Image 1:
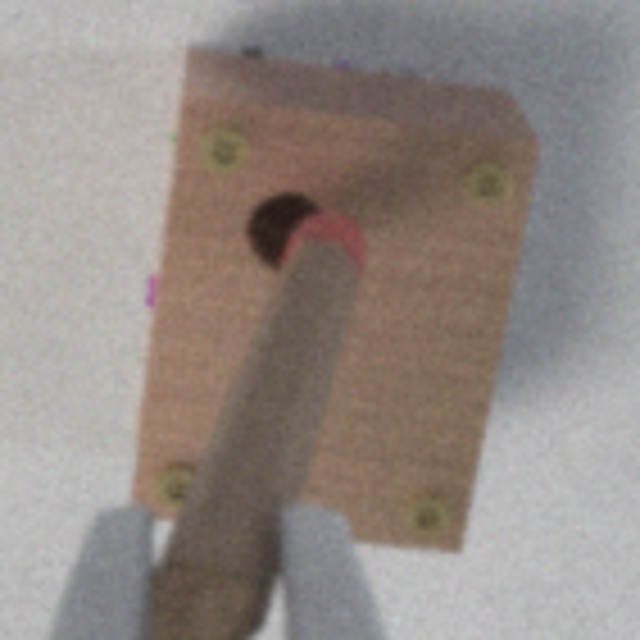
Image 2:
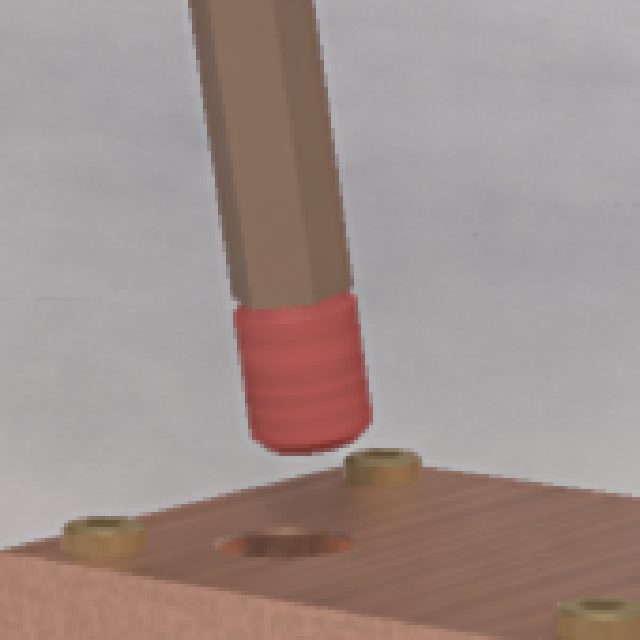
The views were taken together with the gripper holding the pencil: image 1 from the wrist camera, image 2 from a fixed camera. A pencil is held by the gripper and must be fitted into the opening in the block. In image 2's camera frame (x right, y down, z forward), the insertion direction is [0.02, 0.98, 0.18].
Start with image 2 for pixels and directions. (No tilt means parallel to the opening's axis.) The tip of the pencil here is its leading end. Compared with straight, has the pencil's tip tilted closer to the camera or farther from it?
Farther from the camera.
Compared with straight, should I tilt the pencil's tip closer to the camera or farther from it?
Closer to the camera.
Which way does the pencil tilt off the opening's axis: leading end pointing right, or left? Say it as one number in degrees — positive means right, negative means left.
7
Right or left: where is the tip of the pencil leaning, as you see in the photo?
right
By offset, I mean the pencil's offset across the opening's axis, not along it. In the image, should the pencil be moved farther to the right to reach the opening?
No
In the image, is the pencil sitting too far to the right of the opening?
Yes
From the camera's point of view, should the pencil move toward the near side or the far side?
Toward the near side.
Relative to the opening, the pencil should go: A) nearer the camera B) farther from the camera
A
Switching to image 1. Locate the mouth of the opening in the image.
[288, 232]
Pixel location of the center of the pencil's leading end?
[329, 247]
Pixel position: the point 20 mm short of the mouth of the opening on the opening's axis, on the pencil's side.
[294, 290]
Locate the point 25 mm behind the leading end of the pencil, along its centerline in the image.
[307, 313]
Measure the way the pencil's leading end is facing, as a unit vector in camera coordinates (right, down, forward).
[0.15, -0.19, 0.97]
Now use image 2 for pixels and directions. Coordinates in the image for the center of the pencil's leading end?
[313, 440]
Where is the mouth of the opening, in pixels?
[285, 542]
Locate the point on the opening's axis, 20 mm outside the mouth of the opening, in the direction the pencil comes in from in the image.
[281, 263]
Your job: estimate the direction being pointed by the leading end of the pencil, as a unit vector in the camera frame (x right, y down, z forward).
[0.15, 0.95, 0.27]
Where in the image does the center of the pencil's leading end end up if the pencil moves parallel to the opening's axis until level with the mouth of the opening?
[315, 530]
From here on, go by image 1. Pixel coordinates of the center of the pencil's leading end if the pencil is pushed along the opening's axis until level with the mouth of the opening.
[326, 229]
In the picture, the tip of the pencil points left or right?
right
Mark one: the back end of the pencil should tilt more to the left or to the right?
right
